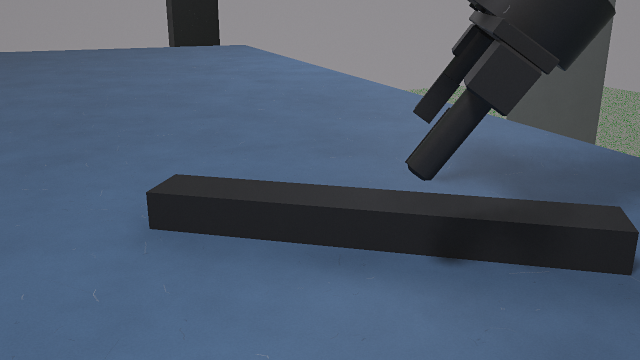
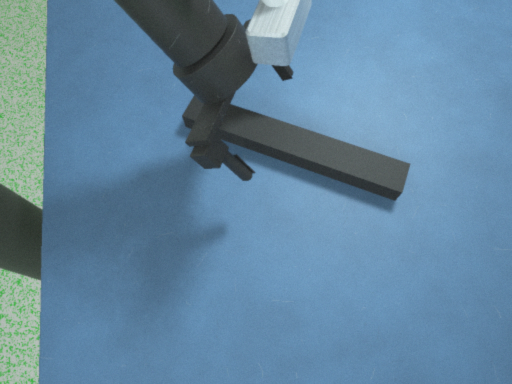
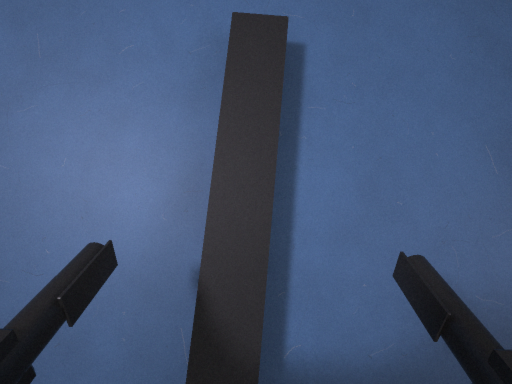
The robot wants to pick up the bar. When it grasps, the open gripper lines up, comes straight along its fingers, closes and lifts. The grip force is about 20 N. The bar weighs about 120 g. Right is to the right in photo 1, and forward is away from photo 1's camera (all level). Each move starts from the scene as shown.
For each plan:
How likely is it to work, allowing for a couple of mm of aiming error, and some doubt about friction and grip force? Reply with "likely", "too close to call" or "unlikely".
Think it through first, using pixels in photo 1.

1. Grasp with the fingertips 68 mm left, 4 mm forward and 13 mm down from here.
Open fingertips: (242, 198) and (297, 139)
Their height above the table: 34 mm
Way in: clear.
Between the pads: nothing. They close 14 mm short of it.
Answer: unlikely

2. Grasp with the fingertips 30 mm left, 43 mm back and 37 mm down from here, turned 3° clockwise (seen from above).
Open fingertips: (333, 312) and (376, 208)
Their height above the table: 10 mm
Way in: a finger hits the bar at (402, 194).
Answer: unlikely

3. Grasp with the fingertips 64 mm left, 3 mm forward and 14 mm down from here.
Open fingertips: (251, 201) and (304, 141)
Their height above the table: 33 mm
Way in: clear.
Between the pads: nothing. They close 13 mm short of it.
Answer: unlikely

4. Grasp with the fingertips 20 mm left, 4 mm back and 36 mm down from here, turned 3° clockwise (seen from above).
Open fingertips: (356, 260) and (387, 183)
Their height above the table: 11 mm
Way in: clear.
The fingers overlap it by 14 mm from their tips.
Width at the pads: 30 mm
Once gripped, the pads press on it head-on.
Weight: about 120 g
Center of mass: (373, 218)
The pads can hold that.
Answer: likely

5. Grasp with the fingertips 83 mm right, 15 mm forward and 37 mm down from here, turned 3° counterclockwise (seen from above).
Open fingertips: (609, 244) and (550, 174)
Their height above the table: 10 mm
Way in: a finger hits the bar at (633, 225).
Answer: unlikely
